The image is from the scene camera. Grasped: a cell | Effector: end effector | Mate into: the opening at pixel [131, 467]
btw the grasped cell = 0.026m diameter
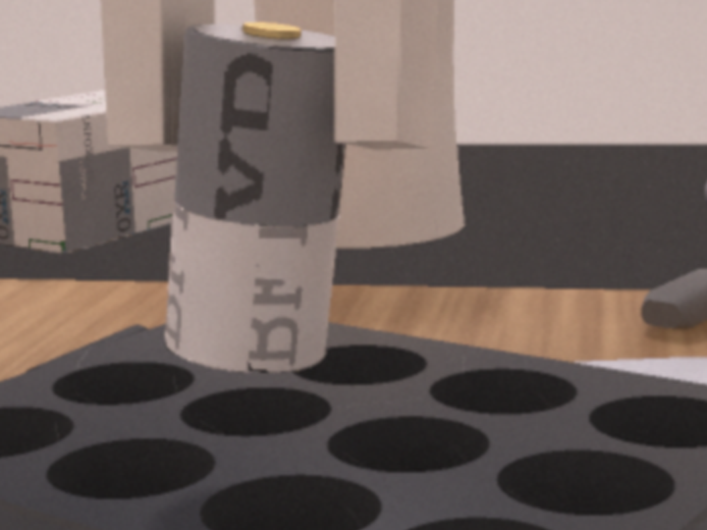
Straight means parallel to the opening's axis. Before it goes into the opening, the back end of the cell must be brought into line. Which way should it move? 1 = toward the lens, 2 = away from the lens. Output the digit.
2

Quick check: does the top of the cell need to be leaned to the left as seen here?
Yes.

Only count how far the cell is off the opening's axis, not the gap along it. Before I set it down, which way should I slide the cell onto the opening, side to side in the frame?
Left

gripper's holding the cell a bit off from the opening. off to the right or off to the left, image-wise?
to the right

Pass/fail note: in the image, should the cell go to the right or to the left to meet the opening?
To the left
